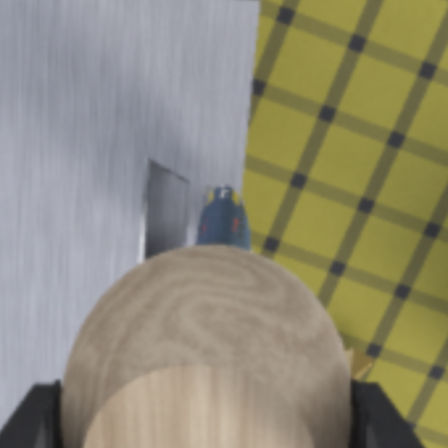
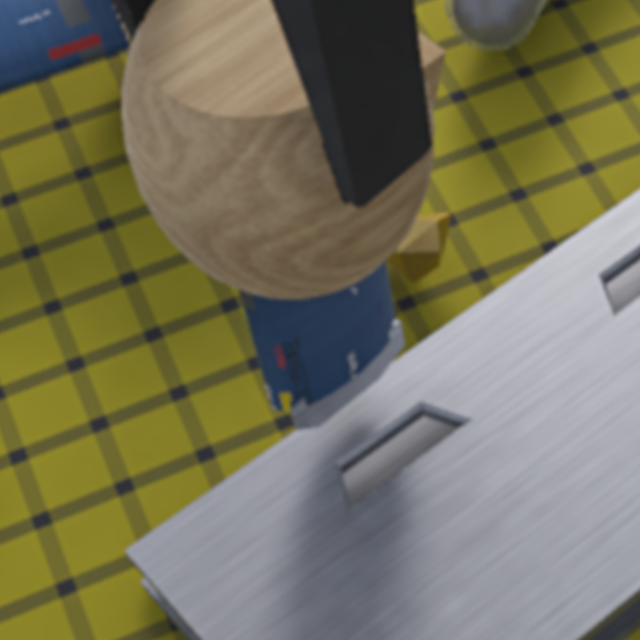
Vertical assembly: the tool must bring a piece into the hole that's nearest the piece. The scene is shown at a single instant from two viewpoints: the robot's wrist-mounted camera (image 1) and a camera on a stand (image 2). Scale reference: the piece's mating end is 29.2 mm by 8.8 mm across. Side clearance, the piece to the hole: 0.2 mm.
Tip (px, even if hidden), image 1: (226, 231)
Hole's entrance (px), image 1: (164, 224)
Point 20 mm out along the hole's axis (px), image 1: (158, 256)
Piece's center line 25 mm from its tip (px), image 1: (221, 275)
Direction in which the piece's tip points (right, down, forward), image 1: [0.05, -0.44, 0.90]
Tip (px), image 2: (342, 395)
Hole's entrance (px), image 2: (394, 448)
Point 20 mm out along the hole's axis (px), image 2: (380, 392)
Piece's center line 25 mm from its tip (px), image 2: (325, 321)
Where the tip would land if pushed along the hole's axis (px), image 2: (345, 409)
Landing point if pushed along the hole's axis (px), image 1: (226, 224)
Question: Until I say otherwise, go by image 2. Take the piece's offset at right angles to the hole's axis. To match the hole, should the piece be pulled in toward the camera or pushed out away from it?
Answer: Pulled in
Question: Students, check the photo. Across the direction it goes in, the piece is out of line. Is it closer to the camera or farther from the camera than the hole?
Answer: Farther
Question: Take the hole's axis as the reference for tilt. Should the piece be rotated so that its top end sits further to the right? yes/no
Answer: no
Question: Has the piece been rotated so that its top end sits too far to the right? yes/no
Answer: yes
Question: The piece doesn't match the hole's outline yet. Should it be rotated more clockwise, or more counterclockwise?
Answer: It should be rotated more clockwise.
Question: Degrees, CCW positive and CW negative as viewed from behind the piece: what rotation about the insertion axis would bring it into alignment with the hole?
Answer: -5°
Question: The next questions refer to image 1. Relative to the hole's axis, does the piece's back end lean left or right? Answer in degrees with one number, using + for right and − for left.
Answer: -1
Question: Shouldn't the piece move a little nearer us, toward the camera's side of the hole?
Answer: No
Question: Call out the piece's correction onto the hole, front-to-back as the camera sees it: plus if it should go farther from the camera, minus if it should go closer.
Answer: +2 mm
